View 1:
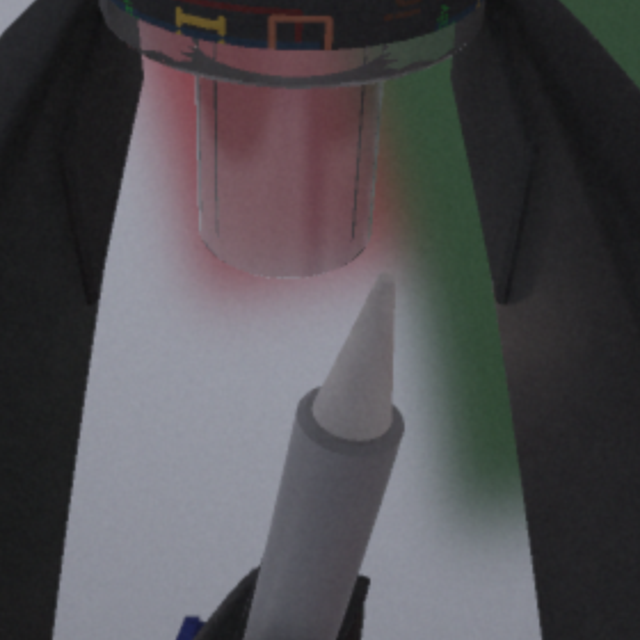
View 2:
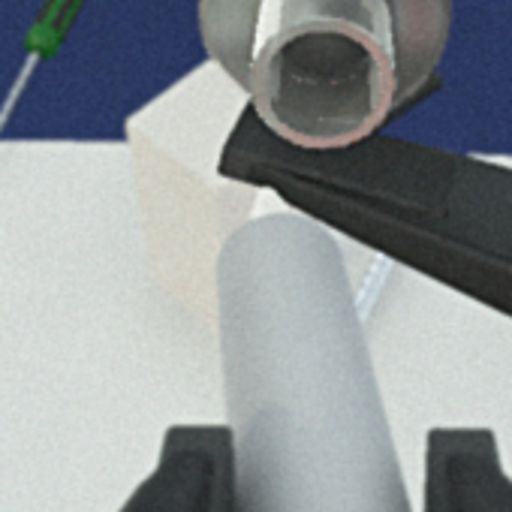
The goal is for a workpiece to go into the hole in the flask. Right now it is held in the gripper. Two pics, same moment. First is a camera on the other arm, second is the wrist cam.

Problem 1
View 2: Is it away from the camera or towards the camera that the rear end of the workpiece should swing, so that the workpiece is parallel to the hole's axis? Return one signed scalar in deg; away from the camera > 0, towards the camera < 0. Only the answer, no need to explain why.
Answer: 6
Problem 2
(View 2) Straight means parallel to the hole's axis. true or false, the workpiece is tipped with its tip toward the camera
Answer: false
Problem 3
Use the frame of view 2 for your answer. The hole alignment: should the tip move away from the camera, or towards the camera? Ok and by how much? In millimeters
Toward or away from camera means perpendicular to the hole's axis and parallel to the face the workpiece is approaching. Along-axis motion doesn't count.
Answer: 11.2 mm towards
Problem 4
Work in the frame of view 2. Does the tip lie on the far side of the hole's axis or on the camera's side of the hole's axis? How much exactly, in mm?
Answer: 11.2 mm to the far side
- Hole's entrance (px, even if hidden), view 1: (285, 227)
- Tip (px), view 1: (386, 277)
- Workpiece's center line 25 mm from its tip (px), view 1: (347, 429)
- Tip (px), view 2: (266, 195)
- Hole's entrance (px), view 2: (322, 85)
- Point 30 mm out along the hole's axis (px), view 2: (319, 192)
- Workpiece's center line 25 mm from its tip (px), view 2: (281, 280)
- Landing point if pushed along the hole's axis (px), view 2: (270, 159)
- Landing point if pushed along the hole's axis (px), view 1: (393, 207)
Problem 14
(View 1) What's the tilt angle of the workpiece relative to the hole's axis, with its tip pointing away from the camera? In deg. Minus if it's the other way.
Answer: 5
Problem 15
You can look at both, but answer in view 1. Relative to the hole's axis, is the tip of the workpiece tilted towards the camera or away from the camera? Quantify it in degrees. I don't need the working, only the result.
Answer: 5° away
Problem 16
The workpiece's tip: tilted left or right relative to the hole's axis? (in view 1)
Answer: Right
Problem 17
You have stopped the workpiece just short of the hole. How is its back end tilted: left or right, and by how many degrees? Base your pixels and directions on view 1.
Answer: Left, 7°
